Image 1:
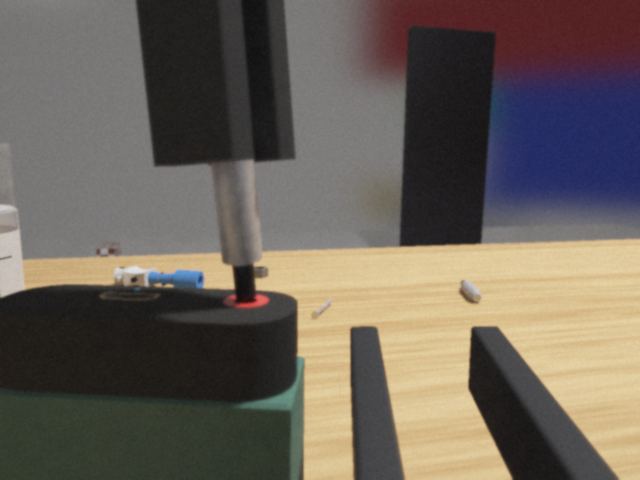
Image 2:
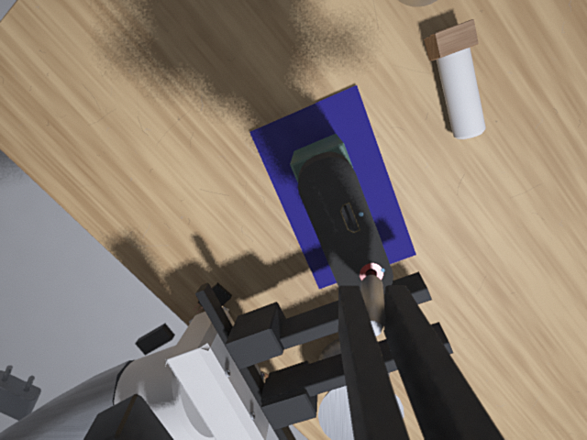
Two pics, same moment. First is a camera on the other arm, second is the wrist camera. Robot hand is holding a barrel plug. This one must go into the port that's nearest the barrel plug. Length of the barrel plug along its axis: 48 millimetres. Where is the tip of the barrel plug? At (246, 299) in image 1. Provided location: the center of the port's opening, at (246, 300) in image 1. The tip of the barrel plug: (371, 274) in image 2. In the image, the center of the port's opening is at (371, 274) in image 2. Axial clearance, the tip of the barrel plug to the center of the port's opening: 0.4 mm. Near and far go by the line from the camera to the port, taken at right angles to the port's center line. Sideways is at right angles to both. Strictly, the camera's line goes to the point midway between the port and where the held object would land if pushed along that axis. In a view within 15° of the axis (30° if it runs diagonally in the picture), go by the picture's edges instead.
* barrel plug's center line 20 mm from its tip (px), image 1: (238, 224)
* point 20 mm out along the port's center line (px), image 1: (244, 224)
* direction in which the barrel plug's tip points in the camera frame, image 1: [0.05, 0.96, 0.29]
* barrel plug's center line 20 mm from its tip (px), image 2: (372, 293)
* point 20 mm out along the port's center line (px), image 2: (378, 293)
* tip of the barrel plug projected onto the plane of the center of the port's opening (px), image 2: (371, 274)
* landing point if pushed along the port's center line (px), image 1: (246, 300)
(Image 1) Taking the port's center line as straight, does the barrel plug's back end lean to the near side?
yes
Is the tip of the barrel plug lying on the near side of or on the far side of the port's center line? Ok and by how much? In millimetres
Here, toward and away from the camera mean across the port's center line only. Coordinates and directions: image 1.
0 mm
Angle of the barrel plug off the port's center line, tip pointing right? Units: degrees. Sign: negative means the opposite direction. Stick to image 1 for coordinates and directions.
5
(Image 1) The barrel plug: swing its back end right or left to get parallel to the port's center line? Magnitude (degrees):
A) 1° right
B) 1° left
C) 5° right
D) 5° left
C
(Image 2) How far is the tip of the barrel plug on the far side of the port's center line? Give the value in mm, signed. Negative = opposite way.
0
